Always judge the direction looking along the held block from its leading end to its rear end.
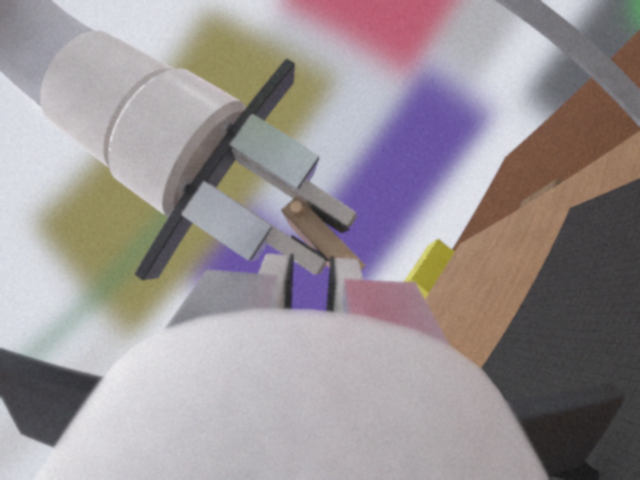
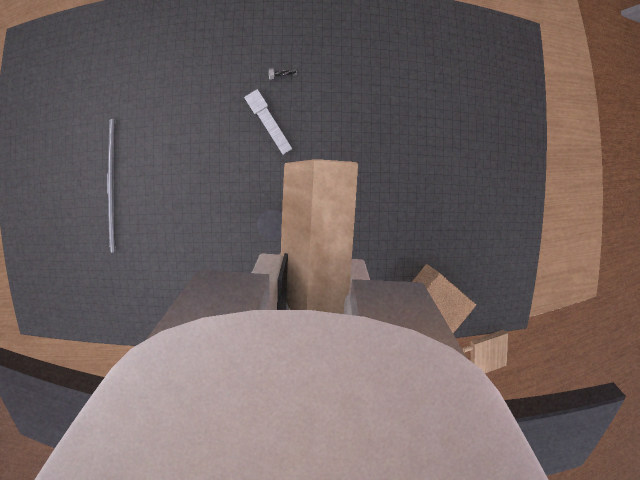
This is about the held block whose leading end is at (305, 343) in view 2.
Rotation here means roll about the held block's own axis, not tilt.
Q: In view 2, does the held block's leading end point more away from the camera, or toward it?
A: away
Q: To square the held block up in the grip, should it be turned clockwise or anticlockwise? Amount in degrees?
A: anticlockwise, 14°
